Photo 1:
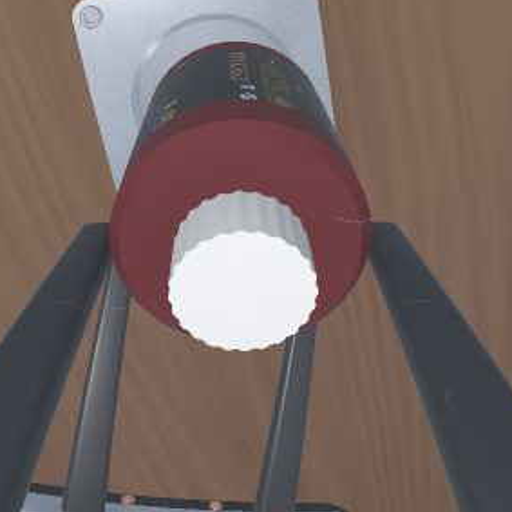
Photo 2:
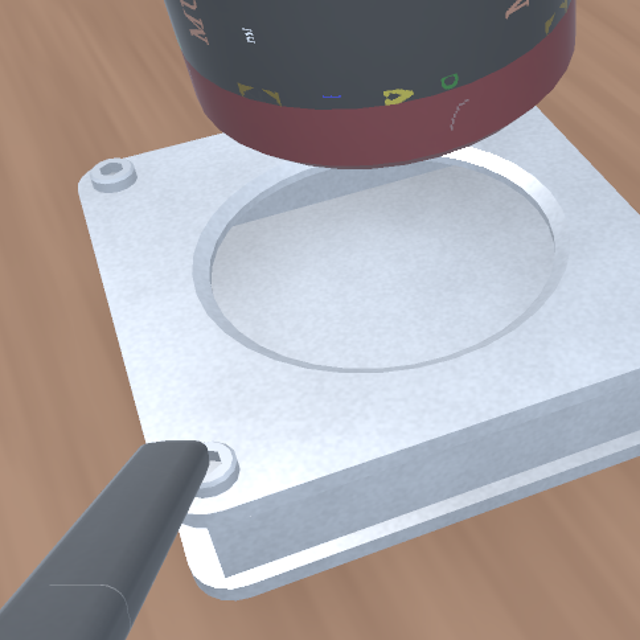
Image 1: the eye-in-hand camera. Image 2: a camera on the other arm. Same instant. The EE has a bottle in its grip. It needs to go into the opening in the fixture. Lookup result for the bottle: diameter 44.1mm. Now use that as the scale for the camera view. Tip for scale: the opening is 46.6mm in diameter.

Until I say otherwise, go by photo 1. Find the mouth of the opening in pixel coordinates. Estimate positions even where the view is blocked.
(217, 99)

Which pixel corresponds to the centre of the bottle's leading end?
(235, 124)

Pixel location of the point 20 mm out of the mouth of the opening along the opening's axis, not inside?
(221, 117)

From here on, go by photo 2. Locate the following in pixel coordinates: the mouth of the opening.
(381, 241)

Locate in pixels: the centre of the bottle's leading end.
(385, 61)

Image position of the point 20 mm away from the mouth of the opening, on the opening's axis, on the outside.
(364, 108)

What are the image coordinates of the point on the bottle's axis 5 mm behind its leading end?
(379, 22)

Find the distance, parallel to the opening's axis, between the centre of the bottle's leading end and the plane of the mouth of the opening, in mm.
25.8 mm

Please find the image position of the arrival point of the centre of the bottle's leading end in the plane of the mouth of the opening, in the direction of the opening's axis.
(403, 238)

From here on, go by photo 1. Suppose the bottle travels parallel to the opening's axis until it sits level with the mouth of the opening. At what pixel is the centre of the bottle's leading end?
(227, 99)

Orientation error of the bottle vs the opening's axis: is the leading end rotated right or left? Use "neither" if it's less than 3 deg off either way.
right

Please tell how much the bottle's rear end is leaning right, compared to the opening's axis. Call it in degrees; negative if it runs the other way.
-4

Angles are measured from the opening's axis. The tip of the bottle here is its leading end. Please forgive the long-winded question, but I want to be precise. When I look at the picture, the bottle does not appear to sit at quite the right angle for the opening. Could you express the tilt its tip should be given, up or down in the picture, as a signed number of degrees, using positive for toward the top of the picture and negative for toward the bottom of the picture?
-4°

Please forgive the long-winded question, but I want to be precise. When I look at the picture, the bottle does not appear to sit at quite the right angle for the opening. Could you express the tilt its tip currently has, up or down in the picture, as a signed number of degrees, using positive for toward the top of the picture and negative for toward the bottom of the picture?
+4°

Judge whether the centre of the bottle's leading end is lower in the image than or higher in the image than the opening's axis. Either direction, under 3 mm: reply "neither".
neither

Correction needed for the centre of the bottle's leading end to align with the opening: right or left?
left

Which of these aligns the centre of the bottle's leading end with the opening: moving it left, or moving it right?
left

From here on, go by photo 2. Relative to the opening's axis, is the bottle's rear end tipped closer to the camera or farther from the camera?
closer

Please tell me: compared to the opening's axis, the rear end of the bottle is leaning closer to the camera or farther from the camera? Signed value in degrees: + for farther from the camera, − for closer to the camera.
-4
